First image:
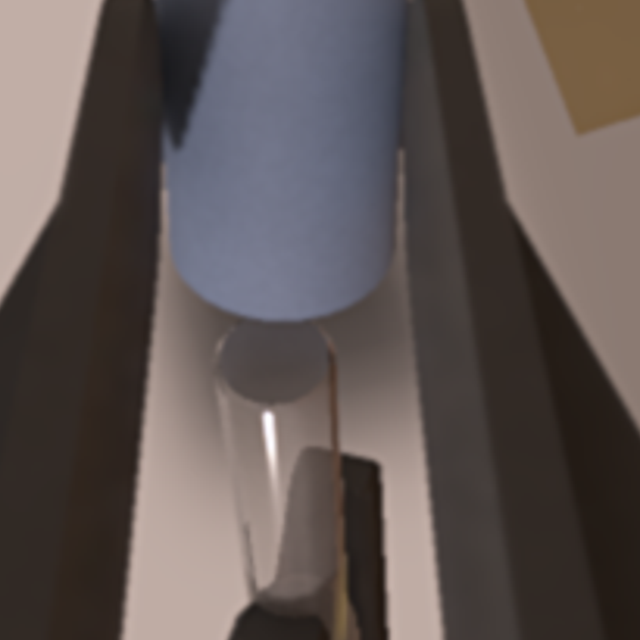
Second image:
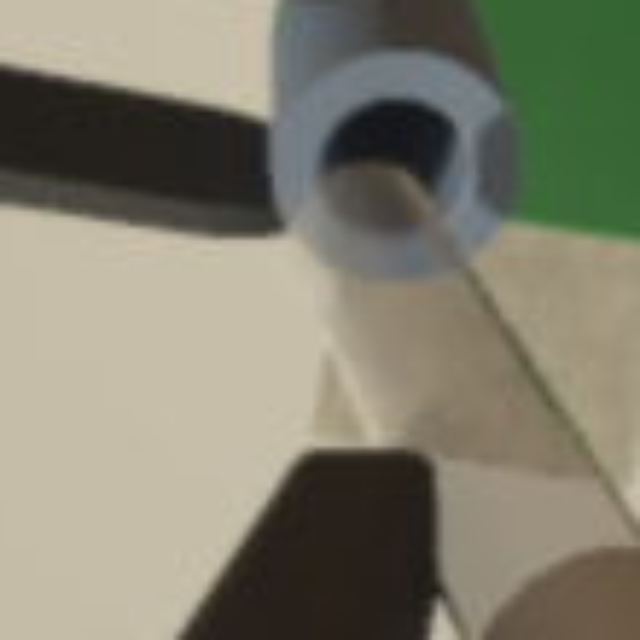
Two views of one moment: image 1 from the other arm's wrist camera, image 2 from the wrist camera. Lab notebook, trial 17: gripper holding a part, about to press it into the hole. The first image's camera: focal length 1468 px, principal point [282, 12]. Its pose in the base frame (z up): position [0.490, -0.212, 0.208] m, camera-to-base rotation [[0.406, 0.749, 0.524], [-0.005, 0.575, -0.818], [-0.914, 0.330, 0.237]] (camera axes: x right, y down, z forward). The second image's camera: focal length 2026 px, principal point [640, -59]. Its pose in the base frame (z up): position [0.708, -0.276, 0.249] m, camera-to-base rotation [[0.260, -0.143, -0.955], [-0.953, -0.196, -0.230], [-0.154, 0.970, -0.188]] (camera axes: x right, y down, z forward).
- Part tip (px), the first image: [274, 356]
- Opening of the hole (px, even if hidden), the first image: [282, 235]
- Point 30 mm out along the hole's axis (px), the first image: [282, 478]
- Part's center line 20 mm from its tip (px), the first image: [285, 480]
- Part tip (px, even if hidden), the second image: [358, 227]
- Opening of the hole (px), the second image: [397, 169]
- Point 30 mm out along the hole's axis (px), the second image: [429, 362]
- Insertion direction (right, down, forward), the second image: [-0.18, -0.26, 0.95]
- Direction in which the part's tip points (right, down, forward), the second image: [-0.33, -0.25, 0.91]
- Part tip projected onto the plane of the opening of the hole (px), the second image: [352, 170]
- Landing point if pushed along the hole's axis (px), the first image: [273, 264]
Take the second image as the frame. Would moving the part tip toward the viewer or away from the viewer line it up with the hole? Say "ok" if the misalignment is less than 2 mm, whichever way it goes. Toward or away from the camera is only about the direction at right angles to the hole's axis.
ok
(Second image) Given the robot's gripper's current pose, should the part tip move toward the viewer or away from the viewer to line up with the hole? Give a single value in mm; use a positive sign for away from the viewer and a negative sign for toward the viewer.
0.4
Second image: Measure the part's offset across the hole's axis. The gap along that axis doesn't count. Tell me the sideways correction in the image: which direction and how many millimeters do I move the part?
Right, 3.2 mm
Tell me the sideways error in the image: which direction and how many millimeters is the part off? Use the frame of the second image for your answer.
Left, 3.2 mm
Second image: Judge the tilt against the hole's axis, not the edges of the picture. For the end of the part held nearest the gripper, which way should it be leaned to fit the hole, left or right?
left
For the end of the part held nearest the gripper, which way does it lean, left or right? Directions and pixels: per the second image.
right
